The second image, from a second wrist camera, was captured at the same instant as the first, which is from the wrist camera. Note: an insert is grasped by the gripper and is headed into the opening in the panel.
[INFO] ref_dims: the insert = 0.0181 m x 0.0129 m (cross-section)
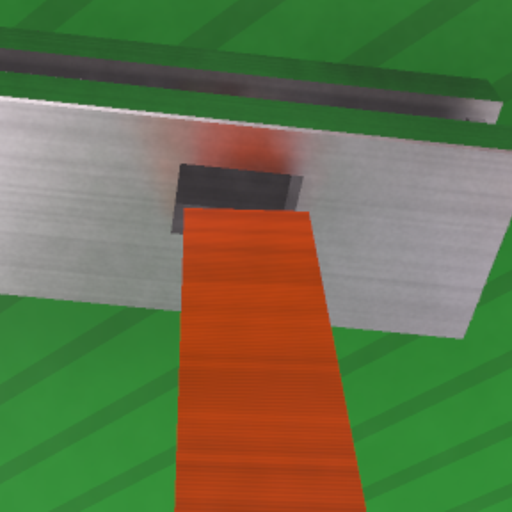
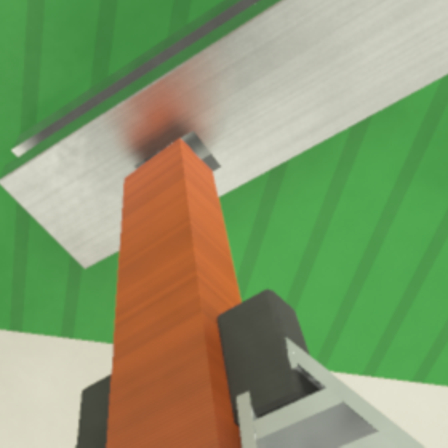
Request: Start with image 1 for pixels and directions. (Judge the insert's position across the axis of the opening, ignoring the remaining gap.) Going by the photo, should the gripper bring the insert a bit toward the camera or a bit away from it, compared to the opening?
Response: A bit toward the camera, 3.0 mm.
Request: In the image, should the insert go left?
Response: Yes
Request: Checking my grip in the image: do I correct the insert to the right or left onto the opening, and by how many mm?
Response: Left, 0.8 mm
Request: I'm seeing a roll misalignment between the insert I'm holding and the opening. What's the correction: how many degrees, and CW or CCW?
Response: 5.4° CW
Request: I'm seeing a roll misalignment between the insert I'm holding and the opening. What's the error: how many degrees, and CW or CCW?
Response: 5.4° CCW
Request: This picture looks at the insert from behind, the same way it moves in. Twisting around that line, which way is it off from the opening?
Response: Counterclockwise.
